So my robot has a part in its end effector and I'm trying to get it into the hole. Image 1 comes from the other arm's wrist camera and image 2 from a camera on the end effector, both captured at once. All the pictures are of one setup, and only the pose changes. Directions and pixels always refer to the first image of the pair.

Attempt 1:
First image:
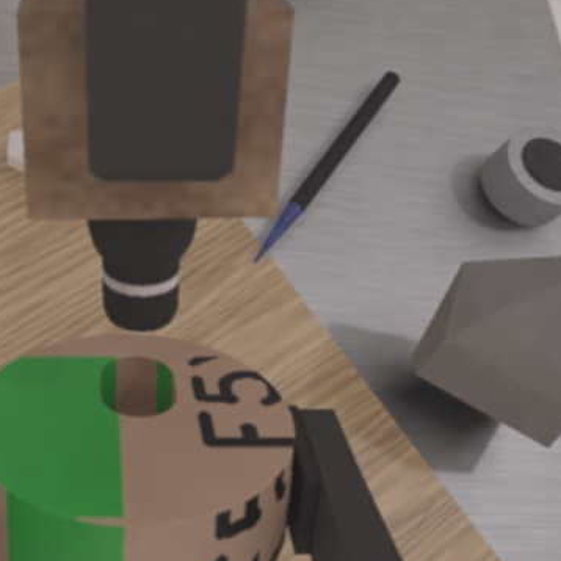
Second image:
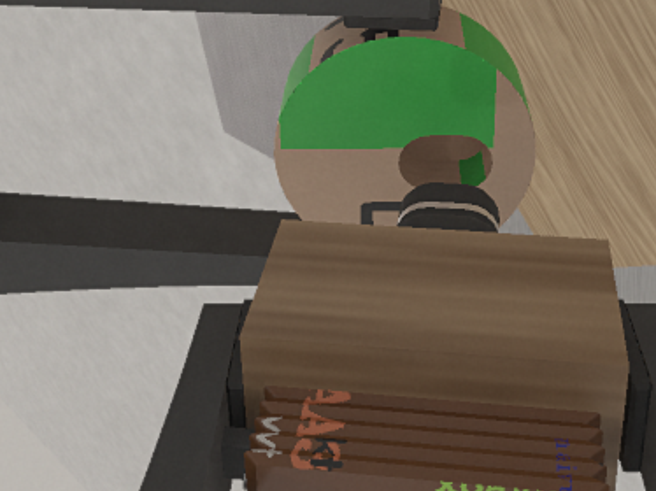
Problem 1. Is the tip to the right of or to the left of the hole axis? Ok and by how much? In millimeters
0 mm
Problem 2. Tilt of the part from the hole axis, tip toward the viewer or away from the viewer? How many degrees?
6 deg away
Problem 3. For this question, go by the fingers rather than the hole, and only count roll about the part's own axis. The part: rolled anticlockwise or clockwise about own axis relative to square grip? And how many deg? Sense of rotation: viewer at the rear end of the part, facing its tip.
0 deg
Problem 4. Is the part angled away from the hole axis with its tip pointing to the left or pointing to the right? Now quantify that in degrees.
0 deg
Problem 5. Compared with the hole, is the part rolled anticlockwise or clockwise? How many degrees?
0 deg

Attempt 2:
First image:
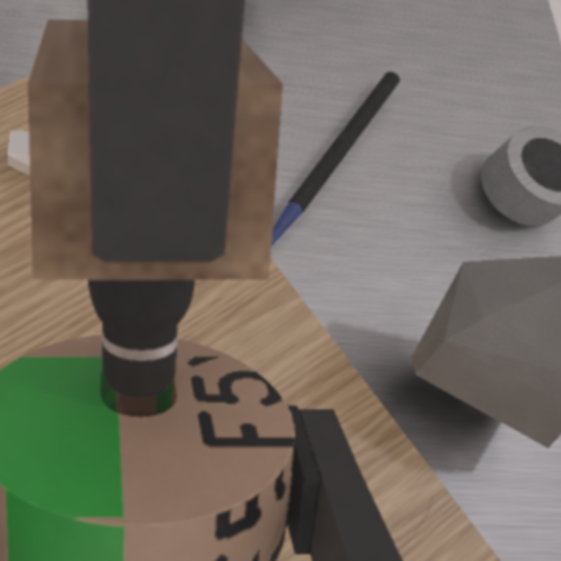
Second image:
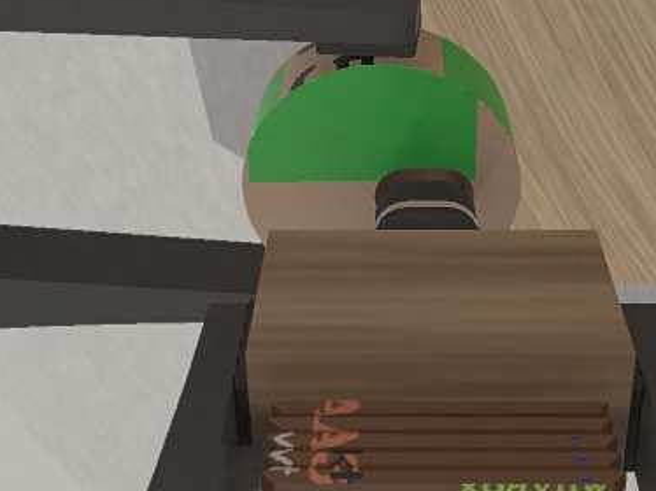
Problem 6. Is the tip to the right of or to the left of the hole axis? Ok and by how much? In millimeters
0 mm
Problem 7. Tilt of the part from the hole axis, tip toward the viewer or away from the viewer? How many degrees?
0 deg
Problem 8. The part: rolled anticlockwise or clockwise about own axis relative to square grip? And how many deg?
0 deg
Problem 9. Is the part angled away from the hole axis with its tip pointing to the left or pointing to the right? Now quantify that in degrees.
0 deg
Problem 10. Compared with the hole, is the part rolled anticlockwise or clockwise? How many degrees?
0 deg

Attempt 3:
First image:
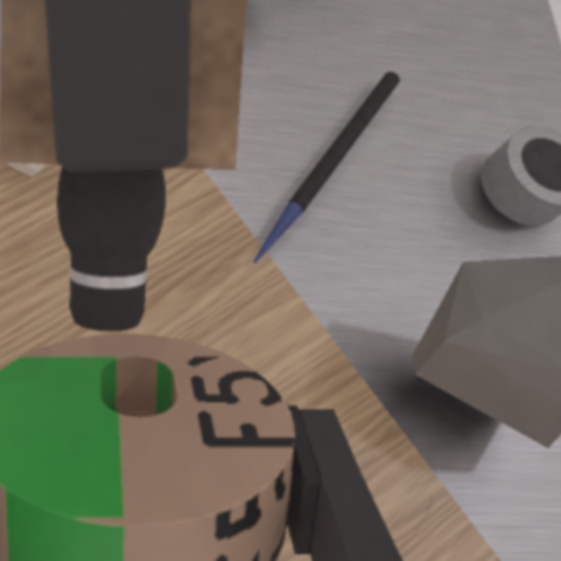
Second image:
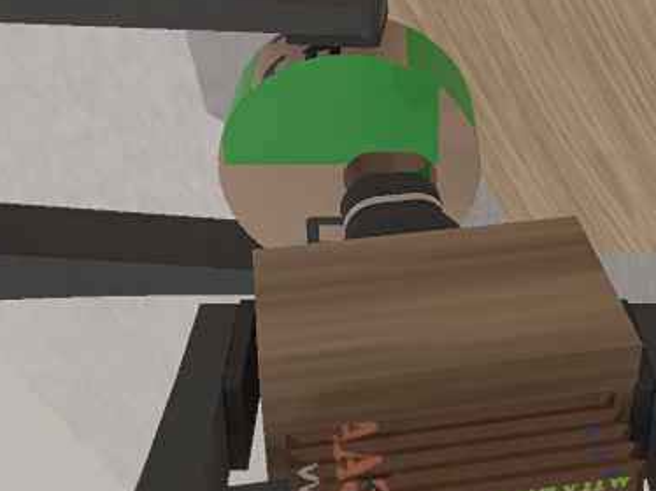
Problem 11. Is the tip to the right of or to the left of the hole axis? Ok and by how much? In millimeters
5 mm left
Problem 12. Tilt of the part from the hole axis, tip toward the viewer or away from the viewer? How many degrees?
9 deg toward
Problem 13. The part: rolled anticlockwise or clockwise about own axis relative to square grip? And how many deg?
0 deg
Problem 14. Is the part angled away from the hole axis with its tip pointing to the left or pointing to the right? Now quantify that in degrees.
2 deg left
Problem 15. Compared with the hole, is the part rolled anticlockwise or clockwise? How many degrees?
0 deg

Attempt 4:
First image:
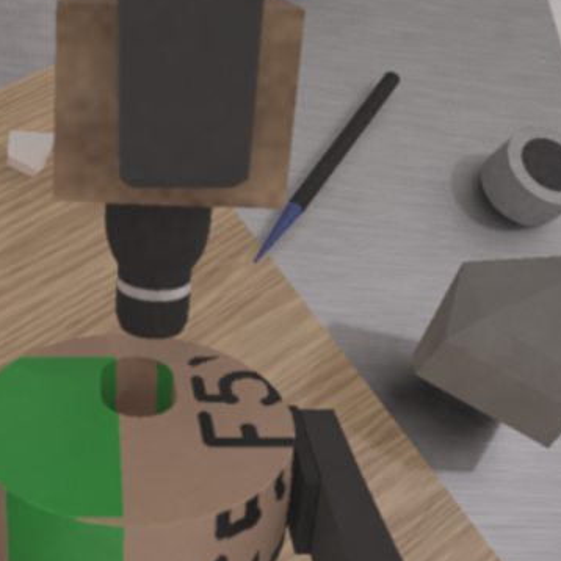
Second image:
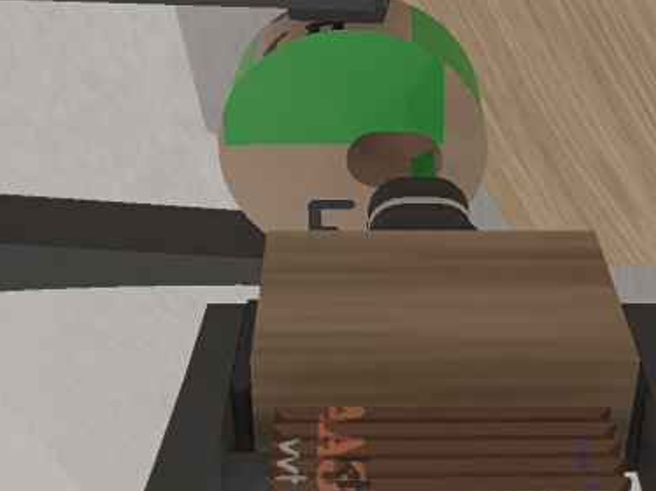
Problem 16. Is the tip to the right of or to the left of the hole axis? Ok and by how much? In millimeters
2 mm right
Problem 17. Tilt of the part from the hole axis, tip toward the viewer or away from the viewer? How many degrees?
2 deg toward
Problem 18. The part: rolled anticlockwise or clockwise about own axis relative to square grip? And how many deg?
1 deg clockwise
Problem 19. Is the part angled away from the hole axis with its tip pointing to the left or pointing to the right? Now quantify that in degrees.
2 deg left
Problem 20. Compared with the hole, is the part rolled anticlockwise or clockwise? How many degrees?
1 deg clockwise

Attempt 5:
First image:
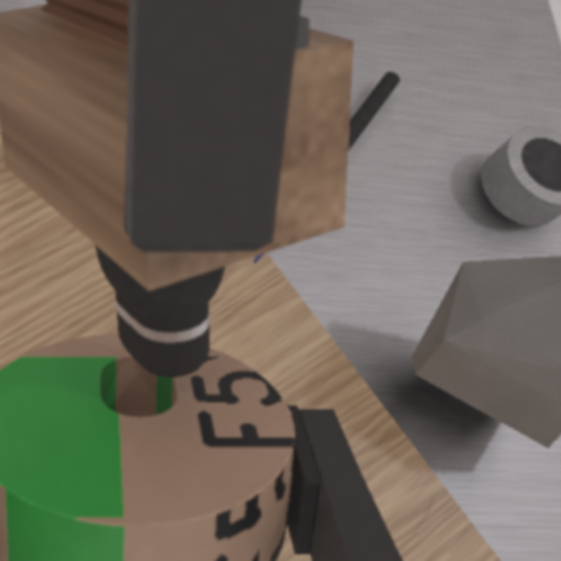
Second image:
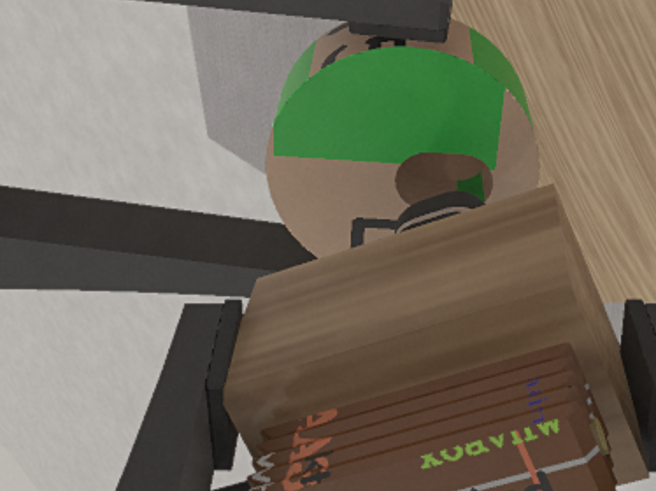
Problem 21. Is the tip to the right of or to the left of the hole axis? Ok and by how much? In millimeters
4 mm right
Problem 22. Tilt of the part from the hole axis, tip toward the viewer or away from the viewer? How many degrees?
4 deg away
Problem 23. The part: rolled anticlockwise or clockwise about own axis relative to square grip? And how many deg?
22 deg anticlockwise
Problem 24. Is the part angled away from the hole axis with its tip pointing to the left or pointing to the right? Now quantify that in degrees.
4 deg right
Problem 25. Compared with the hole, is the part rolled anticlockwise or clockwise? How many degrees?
26 deg anticlockwise
